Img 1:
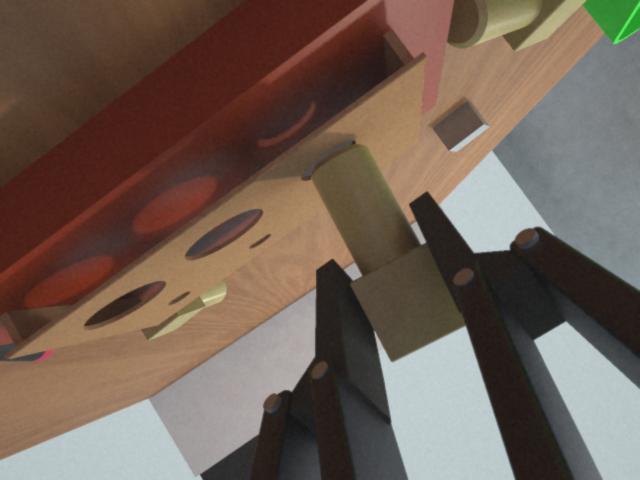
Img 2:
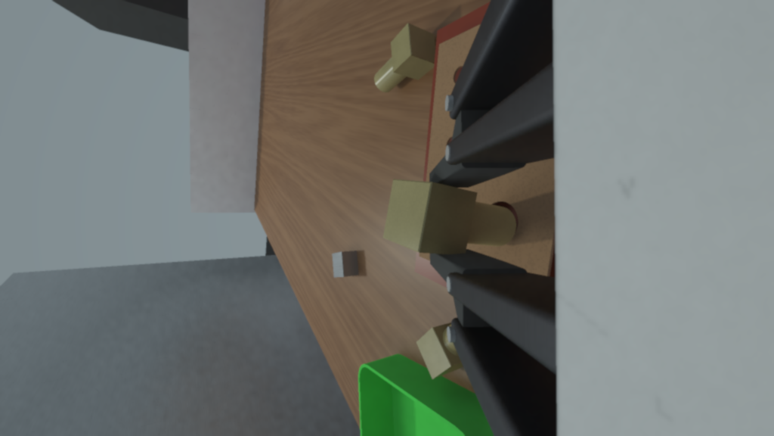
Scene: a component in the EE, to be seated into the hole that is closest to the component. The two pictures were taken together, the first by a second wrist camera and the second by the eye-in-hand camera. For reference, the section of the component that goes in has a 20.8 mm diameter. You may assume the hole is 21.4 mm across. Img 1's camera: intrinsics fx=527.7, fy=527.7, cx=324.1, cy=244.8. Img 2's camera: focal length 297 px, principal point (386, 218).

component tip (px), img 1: (336, 158)
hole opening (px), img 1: (328, 161)
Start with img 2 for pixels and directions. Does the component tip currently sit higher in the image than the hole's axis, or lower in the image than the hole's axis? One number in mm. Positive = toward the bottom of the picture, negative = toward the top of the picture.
3.0
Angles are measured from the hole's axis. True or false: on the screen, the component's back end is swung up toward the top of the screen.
True
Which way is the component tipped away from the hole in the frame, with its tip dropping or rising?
dropping
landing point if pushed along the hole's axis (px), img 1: (334, 155)
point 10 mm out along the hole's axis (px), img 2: (487, 221)
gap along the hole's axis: 1.1 mm
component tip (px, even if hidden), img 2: (500, 226)
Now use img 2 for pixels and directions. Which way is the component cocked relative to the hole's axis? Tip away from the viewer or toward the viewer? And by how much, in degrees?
away, 0.3°
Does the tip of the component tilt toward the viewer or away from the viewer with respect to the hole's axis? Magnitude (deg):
away, 0.3°
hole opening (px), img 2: (499, 221)
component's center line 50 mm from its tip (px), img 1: (411, 297)
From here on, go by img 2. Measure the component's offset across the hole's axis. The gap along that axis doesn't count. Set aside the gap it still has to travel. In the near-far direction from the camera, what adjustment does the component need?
Move it farther from the camera.
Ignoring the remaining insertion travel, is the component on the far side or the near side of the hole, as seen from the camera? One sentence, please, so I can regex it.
It is on the near side.
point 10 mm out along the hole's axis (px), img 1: (345, 186)
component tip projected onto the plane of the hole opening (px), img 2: (501, 226)
